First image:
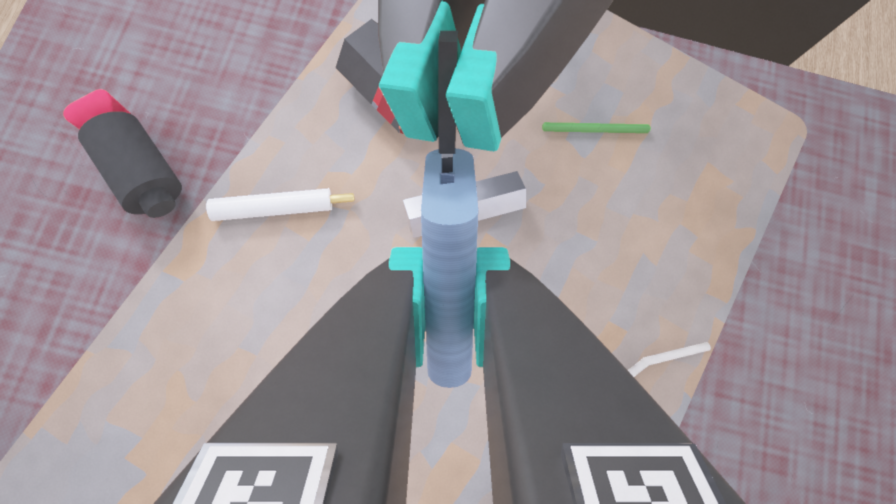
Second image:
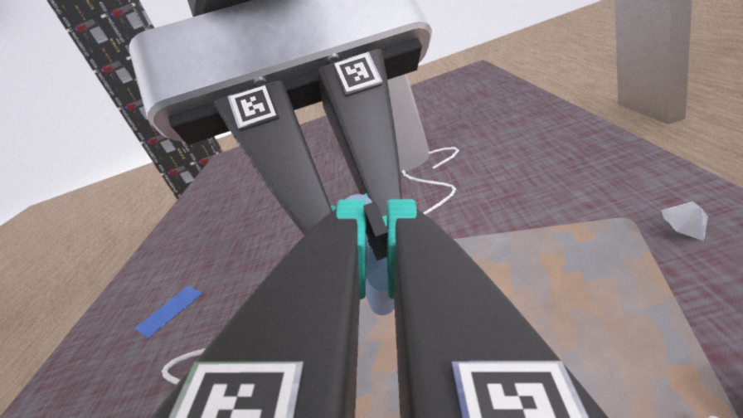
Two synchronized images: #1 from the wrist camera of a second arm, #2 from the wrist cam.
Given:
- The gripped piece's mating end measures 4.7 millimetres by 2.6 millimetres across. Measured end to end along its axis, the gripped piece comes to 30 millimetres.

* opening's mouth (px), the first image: x=447, y=178
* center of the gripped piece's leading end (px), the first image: x=447, y=169
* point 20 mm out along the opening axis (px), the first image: x=446, y=92
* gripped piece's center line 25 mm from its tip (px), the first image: x=448, y=60
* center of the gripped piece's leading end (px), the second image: x=376, y=251
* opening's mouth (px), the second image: x=373, y=243
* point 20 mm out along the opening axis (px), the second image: x=372, y=221
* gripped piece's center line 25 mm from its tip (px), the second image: x=375, y=224
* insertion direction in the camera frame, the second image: [0.01, 0.39, 0.92]
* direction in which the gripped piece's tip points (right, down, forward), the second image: [0.02, 0.39, 0.92]
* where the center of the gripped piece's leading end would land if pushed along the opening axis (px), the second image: x=376, y=251
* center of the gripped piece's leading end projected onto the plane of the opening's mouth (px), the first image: x=447, y=172

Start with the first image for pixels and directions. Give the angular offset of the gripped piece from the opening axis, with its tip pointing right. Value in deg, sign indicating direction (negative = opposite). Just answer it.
-1

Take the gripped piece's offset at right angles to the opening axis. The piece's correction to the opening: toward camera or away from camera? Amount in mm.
Toward camera, 3 mm.

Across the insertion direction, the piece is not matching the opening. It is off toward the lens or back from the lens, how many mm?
Back from the lens, 3 mm.

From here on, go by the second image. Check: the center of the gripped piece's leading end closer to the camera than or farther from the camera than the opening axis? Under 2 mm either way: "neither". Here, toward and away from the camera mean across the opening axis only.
closer

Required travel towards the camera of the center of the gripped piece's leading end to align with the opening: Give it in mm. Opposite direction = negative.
-3
